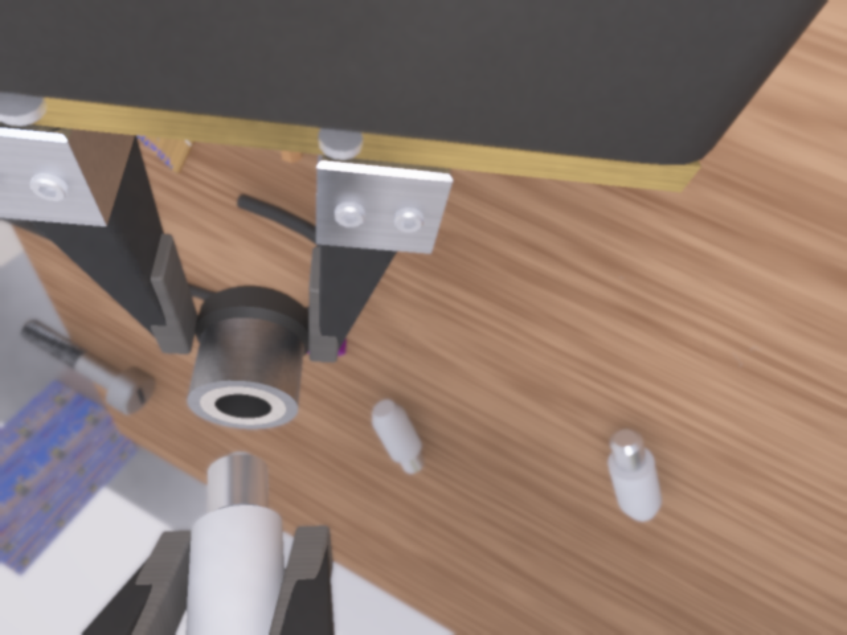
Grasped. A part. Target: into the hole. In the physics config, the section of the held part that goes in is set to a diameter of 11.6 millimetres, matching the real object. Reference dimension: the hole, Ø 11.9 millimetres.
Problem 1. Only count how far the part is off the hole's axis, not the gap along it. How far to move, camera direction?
2 mm toward the camera.

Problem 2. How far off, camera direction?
2 mm too far from the camera.

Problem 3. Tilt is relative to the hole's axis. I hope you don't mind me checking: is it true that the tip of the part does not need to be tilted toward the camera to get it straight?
No

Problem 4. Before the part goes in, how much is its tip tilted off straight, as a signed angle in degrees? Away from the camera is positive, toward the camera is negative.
+11.6°

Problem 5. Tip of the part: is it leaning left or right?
Left.

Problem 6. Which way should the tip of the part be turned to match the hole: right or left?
Right

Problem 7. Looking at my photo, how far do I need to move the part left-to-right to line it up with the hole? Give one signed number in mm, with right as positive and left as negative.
-1 mm
